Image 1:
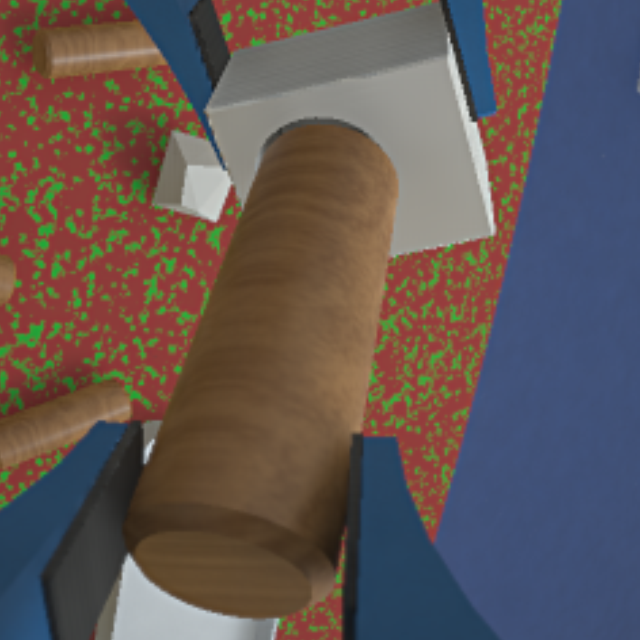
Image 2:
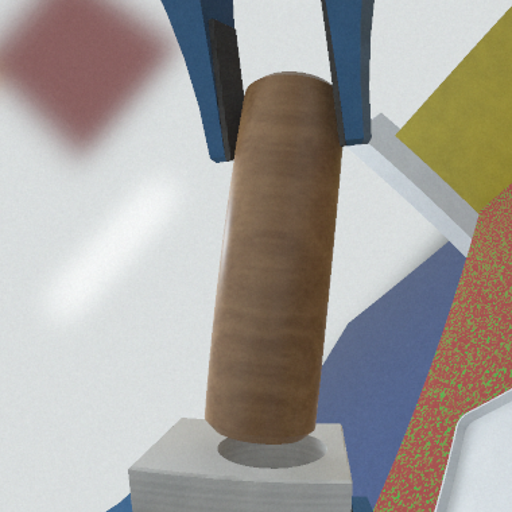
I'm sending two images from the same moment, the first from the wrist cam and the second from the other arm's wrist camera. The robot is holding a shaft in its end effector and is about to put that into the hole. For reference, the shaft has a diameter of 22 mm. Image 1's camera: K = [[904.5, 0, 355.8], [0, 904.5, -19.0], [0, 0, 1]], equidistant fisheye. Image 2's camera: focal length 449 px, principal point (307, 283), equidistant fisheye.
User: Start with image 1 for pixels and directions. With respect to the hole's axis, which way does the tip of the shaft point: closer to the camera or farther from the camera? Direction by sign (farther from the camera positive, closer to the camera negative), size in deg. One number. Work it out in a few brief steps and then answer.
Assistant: If it were straight, the shaft would be seen about 30° from end-on
It's seen about 37° from end-on
Its back end leans 37 - 30 = 7° farther from the camera, so its tip points closer to the camera
=> -7
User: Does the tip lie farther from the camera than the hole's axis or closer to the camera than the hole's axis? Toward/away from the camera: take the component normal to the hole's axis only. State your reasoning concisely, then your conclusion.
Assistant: Image 1: tip at (330, 176), hole at (322, 178)
Image 2: tip at (259, 431), hole at (272, 447)
Let g be the gap along the axis, d the offset away from image 1's camera, and s the offset to the right in image 1
s ≈ 1.1 mm
In image 1 it looks -0.6 mm out along the axis: 0.51 g + 0.86 d - 0.01 s = -0.6
In image 2 it looks 3.2 mm out along the axis: 0.94 g + 0.3 d + 0.18 s = 3.2
Solving: g = 4.2 mm, d = -3.2 mm
=> Closer
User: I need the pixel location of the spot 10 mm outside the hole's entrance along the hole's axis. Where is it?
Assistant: (316, 211)
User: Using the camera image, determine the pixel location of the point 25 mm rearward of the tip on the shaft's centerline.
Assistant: (302, 282)
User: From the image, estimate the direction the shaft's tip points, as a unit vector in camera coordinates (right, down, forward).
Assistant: [0.13, -0.39, 0.91]
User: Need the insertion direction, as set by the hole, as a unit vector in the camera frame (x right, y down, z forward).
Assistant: [0.07, -0.30, 0.95]
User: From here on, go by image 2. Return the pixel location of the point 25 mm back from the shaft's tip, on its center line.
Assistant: (271, 306)
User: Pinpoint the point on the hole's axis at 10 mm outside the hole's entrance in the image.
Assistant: (272, 401)
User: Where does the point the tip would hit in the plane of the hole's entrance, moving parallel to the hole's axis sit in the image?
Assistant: (259, 451)
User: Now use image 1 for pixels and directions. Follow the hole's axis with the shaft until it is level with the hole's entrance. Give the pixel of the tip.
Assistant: (332, 163)
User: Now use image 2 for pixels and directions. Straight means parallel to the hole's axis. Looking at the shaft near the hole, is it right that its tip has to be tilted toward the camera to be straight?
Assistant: No
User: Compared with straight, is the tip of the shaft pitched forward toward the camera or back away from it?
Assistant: The tip is pitched forward toward the camera.
